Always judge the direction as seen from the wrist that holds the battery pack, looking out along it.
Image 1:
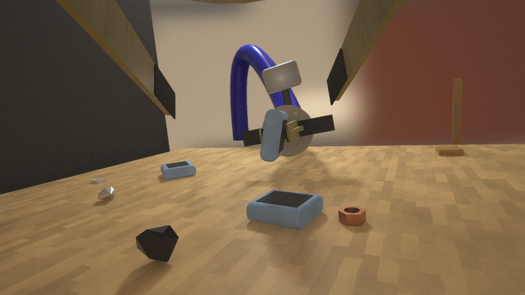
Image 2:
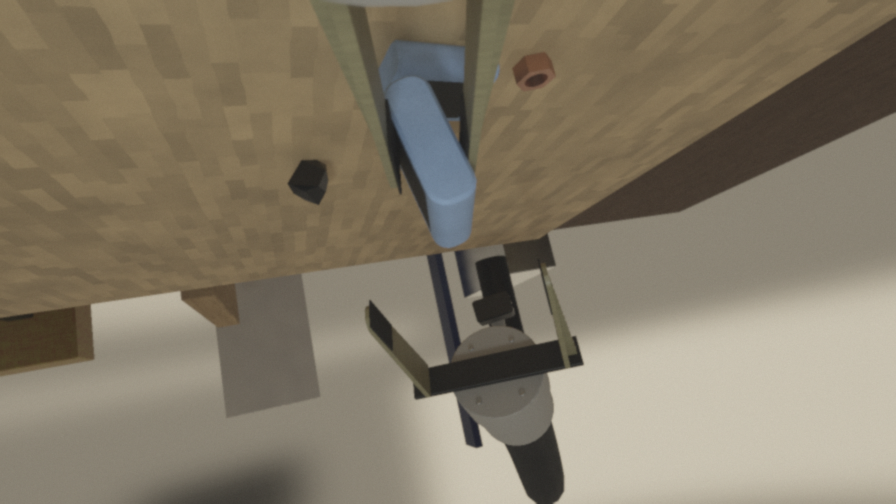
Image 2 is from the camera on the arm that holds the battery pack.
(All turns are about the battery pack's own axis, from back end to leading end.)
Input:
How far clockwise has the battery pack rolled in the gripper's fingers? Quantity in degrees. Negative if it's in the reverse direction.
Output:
-19
